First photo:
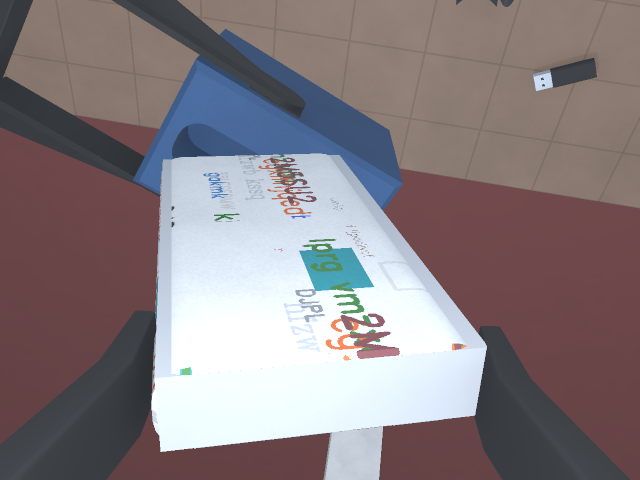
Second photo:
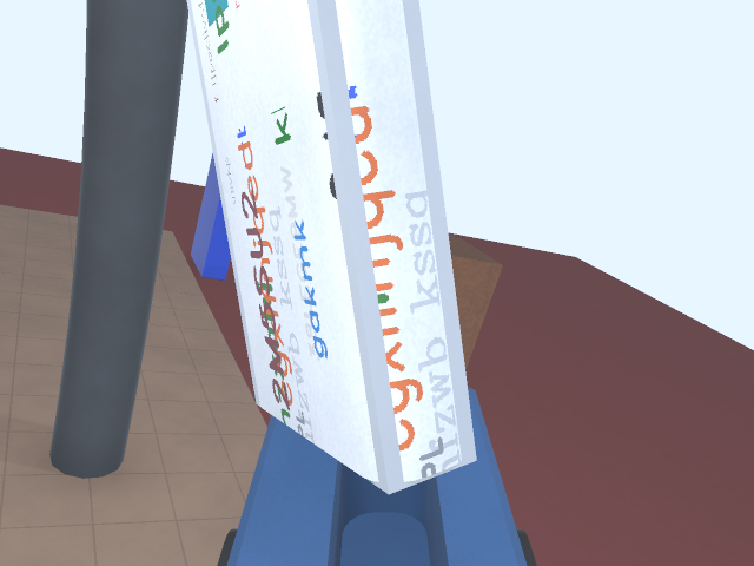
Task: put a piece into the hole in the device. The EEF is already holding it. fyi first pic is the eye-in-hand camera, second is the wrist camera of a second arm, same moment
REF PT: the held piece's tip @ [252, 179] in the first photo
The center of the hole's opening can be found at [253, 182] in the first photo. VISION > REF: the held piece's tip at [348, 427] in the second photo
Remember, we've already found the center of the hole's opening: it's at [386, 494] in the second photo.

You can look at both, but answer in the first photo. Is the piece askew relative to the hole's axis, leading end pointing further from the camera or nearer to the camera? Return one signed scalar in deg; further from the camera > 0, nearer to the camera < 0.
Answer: 5.7
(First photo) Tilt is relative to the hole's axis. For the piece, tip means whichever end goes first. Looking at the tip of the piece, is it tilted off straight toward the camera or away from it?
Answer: Away
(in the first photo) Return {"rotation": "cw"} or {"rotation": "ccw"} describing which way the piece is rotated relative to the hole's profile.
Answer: {"rotation": "ccw"}
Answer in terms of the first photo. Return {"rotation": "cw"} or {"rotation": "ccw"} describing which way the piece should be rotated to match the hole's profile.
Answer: {"rotation": "cw"}
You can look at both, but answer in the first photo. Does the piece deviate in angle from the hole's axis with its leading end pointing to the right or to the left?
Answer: left
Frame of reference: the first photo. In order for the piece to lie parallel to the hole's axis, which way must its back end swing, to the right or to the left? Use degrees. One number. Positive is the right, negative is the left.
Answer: -11.8
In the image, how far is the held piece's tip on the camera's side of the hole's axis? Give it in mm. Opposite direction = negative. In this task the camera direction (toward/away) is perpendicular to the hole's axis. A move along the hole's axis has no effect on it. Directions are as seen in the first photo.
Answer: 8.1
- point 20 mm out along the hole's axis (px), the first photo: [247, 201]
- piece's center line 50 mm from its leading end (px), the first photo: [270, 234]
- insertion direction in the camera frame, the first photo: [0.02, -0.44, 0.90]
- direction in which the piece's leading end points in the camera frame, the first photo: [-0.21, -0.41, 0.89]
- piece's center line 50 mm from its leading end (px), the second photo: [309, 173]
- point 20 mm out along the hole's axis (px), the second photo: [386, 409]
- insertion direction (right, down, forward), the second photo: [0.00, 0.95, 0.32]
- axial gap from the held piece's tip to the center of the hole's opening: 17.5 mm
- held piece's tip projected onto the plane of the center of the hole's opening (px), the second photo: [349, 502]
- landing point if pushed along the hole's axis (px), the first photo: [257, 162]
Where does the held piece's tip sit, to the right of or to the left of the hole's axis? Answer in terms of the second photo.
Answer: left
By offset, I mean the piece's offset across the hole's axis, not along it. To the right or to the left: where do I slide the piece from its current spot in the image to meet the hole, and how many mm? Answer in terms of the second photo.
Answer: To the right, 7.8 mm
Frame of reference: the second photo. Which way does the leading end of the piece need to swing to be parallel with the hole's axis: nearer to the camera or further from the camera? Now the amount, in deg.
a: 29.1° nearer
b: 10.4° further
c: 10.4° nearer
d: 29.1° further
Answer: b
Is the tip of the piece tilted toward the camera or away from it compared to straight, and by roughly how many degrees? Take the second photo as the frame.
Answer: Toward the camera, 10.4°
